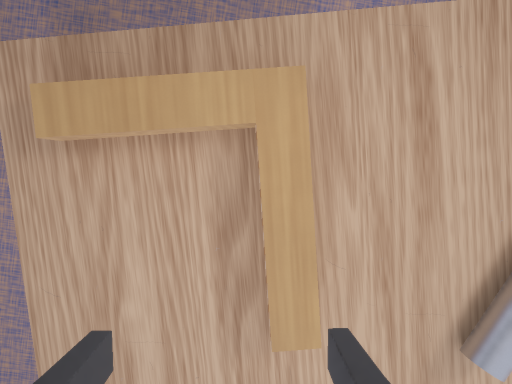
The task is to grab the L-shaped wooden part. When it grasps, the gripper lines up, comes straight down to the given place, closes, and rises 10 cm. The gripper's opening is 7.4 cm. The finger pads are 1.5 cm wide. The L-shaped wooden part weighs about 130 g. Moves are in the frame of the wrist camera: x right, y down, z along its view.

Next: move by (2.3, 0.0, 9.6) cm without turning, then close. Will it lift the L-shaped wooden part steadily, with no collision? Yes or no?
Yes
